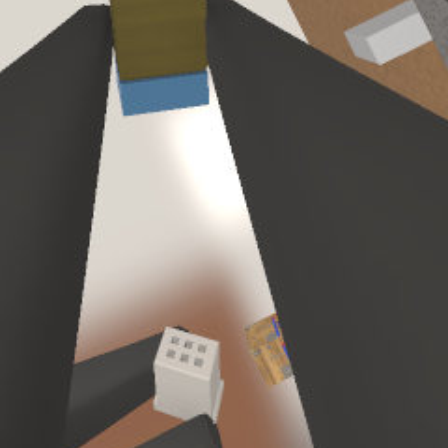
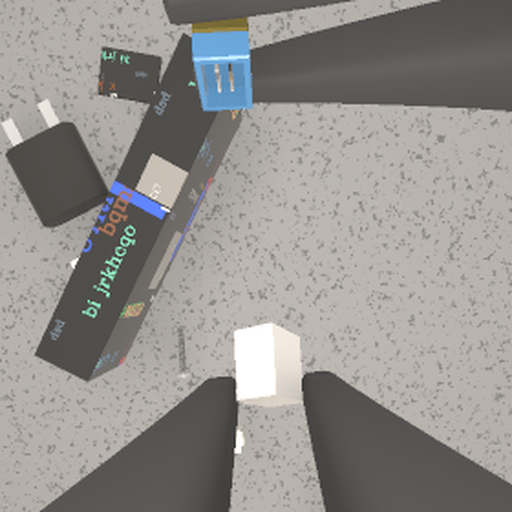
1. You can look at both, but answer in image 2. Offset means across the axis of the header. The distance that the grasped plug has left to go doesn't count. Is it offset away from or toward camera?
Away
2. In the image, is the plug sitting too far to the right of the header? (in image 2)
Yes
